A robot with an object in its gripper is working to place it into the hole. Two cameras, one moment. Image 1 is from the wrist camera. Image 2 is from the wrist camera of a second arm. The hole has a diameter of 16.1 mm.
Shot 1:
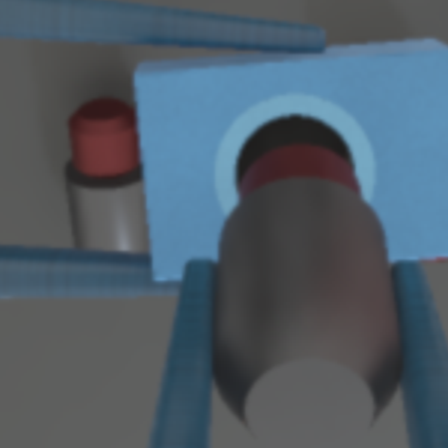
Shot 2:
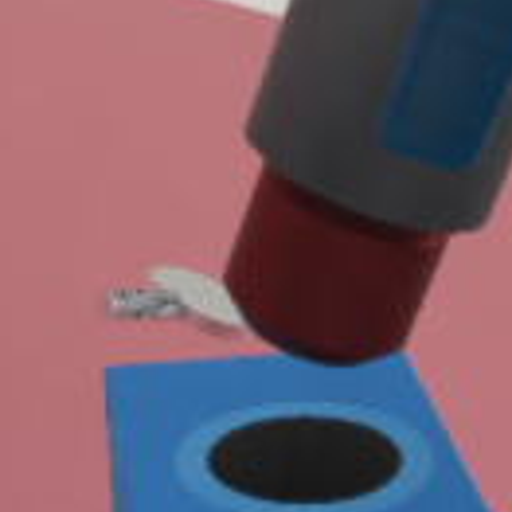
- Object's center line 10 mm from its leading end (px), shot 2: x=349, y=219
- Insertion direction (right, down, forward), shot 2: [0.00, 0.87, 0.50]
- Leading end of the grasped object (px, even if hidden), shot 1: x=299, y=190
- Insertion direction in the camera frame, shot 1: [-0.04, -0.23, 0.97]
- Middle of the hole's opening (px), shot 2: x=304, y=458
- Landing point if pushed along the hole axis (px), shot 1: x=294, y=175
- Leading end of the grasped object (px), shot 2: x=305, y=333
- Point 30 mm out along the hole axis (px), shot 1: x=310, y=220
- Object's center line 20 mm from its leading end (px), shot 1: x=303, y=279
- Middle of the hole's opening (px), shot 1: x=294, y=174
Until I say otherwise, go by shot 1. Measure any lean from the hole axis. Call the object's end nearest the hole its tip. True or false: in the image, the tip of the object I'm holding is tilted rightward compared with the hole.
True
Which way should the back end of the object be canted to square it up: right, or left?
It should be canted right.
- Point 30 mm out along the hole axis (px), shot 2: x=304, y=97
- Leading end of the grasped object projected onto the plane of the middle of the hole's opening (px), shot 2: x=305, y=458
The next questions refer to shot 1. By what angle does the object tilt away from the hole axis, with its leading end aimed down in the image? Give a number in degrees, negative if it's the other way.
-19.6
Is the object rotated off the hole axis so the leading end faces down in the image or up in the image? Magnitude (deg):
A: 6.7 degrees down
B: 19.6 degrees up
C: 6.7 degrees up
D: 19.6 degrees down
B
